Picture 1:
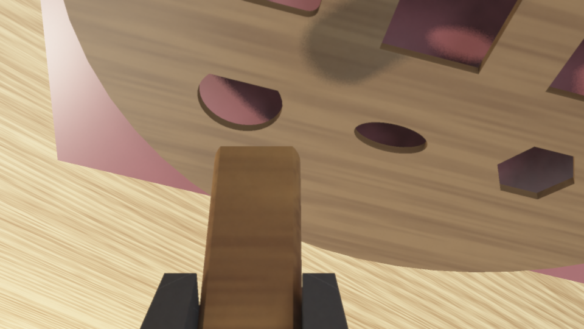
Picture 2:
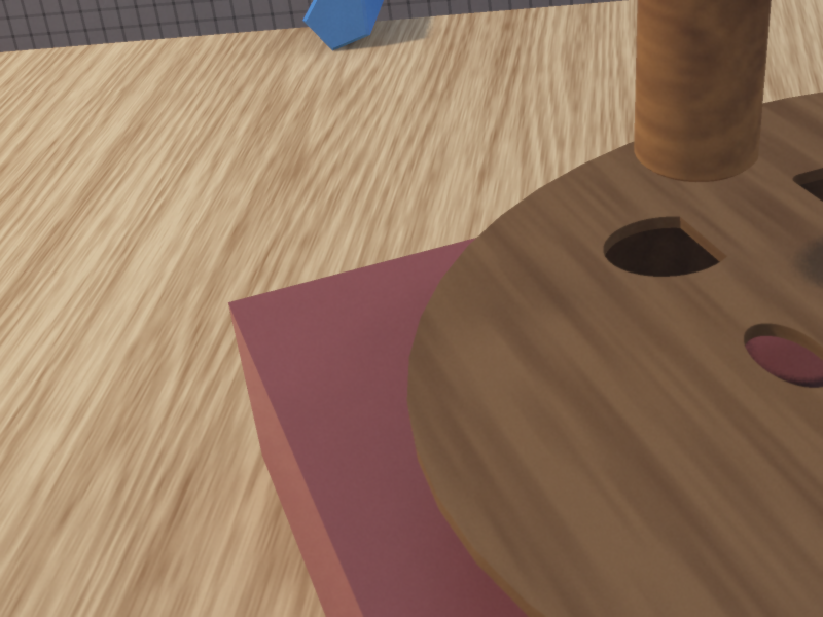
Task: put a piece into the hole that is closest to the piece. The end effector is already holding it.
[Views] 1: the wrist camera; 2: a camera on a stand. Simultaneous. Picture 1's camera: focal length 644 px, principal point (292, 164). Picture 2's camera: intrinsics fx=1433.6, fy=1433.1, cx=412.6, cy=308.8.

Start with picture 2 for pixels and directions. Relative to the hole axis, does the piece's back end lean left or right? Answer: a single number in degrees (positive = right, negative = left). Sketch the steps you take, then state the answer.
Tip at (696, 152)
20 mm back along its center line: (702, 38)
If it were straight, that would be at (692, 33)
The difference has a component of 9.8 px right
At about 6.64 px/mm, that's 9.8 / 6.64 = 1.5 mm
Its back end leans asin(1.5 / 20) = 4° that way, so its tip points left
=> 4
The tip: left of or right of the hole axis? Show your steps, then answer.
Tip at (696, 152), hole at (667, 245)
Gap along the axis ≈ 19.8 mm
Pushed straight in, it lands at (700, 260)
Its miss has a component of 32.2 px right
Scale that way ≈ 5.98 px/mm
Offset = 32.2 / 5.98 = 5.4 mm
=> Right
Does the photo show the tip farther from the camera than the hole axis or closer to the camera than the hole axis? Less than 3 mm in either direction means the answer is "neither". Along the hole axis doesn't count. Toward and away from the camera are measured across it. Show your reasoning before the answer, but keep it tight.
Picture 2: tip at (696, 152), hole at (667, 245)
Picture 1: tip at (257, 160), hole at (239, 100)
Let g be the gap along the axis, d the offset away from picture 2's camera, and s the offset to the right in picture 2
s ≈ 5.4 mm
In picture 2 it looks 14.8 mm out along the axis: 0.88 g + 0.47 d - 0.01 s = 14.8
In picture 1 it looks 7.5 mm across the axis (right is positive): -0.92 d + 0.4 s = 7.5
Solving: g = 20.0 mm, d = -5.8 mm
=> Closer
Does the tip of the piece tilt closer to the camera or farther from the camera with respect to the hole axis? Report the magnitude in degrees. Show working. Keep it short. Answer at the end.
If it were straight, the piece would be seen about 66° from end-on
It's seen about 60° from end-on
Its back end leans 66 - 60 = 6° closer to the camera, so its tip points farther from the camera
=> 6° farther
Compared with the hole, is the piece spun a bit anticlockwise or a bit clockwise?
anticlockwise
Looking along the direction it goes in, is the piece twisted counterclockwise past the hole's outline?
Yes.
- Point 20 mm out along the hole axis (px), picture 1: (224, 159)
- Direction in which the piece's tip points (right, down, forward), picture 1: [0.00, -0.76, 0.65]
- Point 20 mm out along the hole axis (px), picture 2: (662, 138)
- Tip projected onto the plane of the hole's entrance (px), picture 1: (270, 101)
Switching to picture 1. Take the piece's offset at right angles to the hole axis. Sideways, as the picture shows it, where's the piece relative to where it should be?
Too far right
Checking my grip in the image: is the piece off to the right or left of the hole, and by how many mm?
Right, 7.6 mm
